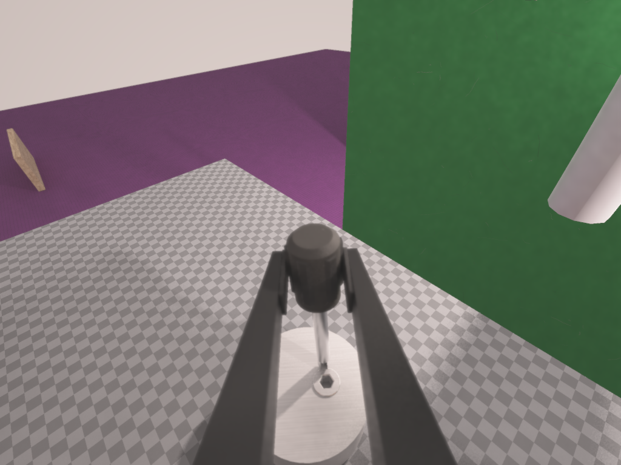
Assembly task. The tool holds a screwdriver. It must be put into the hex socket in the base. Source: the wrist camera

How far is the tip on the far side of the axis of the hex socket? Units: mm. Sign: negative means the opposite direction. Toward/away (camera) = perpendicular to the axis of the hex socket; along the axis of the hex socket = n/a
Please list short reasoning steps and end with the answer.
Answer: Tip at (324, 364), hex socket at (326, 381)
Gap along the axis ≈ 2.0 mm
Pushed straight in, it lands at (324, 365)
Its miss has a component of 15.5 px away from the camera
Scale that way ≈ 1.54 px/mm
Offset = 15.5 / 1.54 = 10.1 mm
=> 10.1
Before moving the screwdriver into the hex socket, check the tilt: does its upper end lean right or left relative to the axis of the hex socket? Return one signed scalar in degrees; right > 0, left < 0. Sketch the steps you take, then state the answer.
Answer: Tip at (324, 364)
50 mm back along its center line: (320, 320)
If it were straight, that would be at (323, 323)
The difference has a component of 3.4 px left
At about 1.78 px/mm, that's 3.4 / 1.78 = 1.9 mm
Its upper end leans asin(1.9 / 50) = 2° that way, so its tip points right
=> -2
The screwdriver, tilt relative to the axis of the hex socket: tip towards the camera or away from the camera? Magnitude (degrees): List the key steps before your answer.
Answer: If it were straight, the screwdriver would be seen about 25° from end-on
It's seen about 27° from end-on
Its upper end leans 27 - 25 = 2° away from the camera, so its tip points towards the camera
=> 2° towards
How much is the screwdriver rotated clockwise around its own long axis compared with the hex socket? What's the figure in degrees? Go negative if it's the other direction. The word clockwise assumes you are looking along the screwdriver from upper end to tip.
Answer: 2
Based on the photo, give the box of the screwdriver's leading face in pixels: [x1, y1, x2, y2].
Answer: [319, 359, 329, 369]
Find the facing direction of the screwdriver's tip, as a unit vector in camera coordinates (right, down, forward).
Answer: [0.07, 0.78, 0.62]
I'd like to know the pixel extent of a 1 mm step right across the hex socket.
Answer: 1.5
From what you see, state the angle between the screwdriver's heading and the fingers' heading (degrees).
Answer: 92
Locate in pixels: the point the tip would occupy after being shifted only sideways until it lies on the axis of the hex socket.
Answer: (326, 380)
